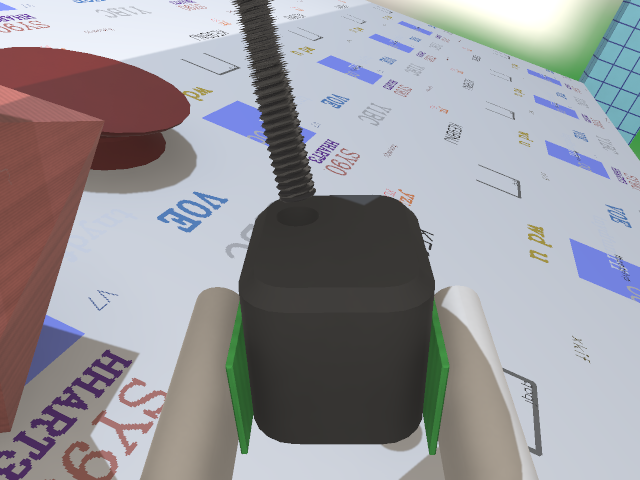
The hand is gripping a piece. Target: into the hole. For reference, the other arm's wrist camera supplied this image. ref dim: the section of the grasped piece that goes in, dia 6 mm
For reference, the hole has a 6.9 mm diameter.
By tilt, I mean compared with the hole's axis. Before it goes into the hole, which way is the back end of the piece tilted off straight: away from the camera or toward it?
The back end is tilted 8° away from the camera.
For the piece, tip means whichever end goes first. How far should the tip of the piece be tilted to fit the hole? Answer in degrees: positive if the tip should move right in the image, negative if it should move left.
-10°
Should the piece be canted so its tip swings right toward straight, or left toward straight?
Left
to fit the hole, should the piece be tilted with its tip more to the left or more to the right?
left
